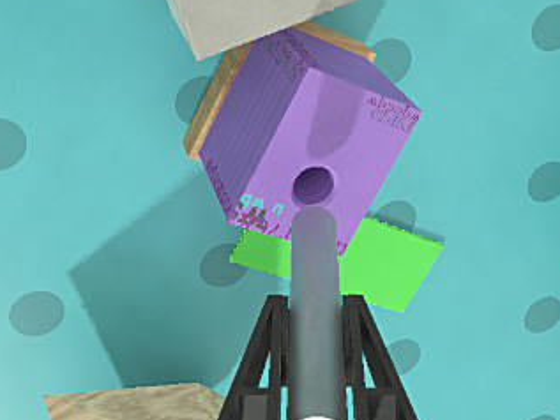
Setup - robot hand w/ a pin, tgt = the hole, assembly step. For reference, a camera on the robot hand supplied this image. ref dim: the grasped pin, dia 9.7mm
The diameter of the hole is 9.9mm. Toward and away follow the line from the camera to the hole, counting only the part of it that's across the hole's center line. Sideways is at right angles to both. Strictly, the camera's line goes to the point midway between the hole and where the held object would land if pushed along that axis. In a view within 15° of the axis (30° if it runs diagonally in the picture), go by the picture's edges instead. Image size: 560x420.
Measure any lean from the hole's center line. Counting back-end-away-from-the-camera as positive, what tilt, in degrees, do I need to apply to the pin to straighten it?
9 degrees
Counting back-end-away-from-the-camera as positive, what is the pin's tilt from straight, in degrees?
-9 degrees
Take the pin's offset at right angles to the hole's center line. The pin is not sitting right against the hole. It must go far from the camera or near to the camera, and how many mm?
Near to the camera, by 1 mm.
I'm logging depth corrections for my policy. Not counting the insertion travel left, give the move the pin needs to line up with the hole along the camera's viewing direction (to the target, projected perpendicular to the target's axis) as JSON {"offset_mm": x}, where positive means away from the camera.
{"offset_mm": -1}
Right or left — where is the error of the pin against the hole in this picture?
Left
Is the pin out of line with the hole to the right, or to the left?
left
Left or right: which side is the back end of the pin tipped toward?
Left
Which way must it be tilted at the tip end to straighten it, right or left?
left
